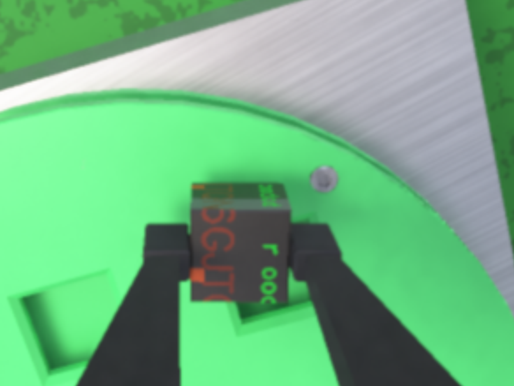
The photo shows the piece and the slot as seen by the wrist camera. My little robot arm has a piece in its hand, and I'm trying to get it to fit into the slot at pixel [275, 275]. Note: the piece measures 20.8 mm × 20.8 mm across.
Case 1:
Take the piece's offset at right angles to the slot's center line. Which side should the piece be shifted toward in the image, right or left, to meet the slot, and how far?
Right, 6.4 mm
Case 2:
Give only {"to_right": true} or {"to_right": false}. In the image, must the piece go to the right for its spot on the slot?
{"to_right": true}
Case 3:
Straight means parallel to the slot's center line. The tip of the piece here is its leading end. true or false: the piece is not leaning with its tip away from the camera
false
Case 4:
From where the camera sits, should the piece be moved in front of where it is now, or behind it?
behind
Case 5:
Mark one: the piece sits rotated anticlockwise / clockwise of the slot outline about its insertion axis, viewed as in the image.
clockwise
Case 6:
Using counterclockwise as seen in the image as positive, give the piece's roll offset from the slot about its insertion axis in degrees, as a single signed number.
-17
